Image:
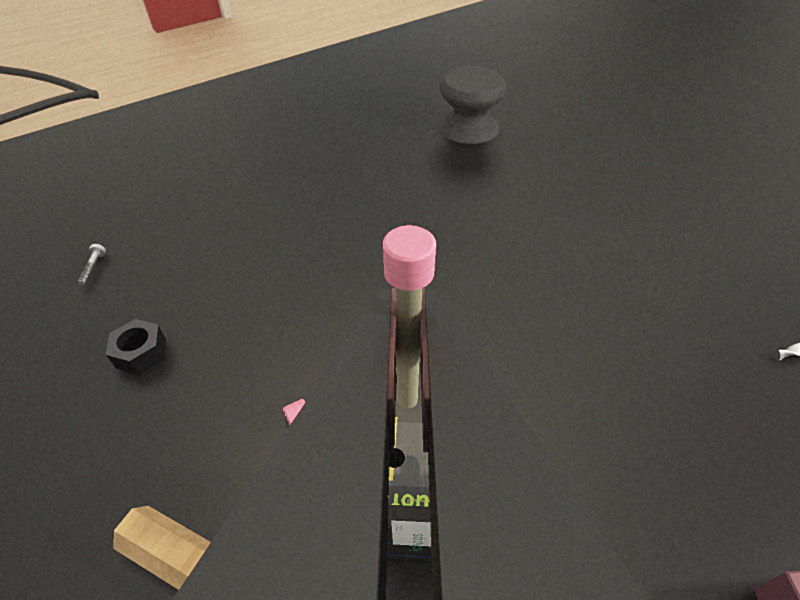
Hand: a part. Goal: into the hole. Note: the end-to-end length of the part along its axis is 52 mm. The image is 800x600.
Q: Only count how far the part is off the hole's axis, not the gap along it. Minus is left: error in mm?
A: 3.7 mm
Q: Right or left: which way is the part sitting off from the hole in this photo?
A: right
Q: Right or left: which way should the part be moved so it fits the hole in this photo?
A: left
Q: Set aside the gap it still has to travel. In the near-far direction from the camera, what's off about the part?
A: It's too far from the camera.
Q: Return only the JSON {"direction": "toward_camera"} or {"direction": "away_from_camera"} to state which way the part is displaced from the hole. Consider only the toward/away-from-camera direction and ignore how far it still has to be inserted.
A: {"direction": "away_from_camera"}
